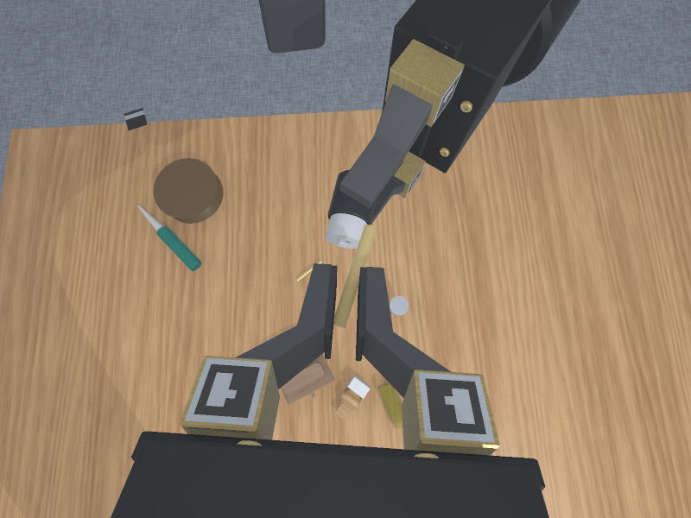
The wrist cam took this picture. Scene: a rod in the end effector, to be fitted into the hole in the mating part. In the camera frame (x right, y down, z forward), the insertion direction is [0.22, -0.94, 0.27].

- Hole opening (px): (343, 241)
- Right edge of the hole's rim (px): (349, 243)
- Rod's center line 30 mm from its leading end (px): (344, 306)
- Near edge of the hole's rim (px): (344, 240)
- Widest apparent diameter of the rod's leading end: 13 px
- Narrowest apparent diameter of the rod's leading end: 5 px
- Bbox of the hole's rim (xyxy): [338, 239, 349, 244]
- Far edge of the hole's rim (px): (343, 243)
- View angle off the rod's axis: 69 degrees
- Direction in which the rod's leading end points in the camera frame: [0.31, -0.91, 0.26]
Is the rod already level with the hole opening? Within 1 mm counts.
Yes
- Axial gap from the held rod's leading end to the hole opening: 0.4 mm
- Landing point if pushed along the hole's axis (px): (370, 226)
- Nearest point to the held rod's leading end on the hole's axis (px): (343, 242)
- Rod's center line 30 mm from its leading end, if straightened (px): (352, 309)
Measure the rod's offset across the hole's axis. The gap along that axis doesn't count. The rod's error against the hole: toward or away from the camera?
Toward
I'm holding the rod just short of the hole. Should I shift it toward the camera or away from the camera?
I should shift it away from the camera.
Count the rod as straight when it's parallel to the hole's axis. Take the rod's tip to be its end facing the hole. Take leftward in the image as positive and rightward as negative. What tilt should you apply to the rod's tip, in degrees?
5°
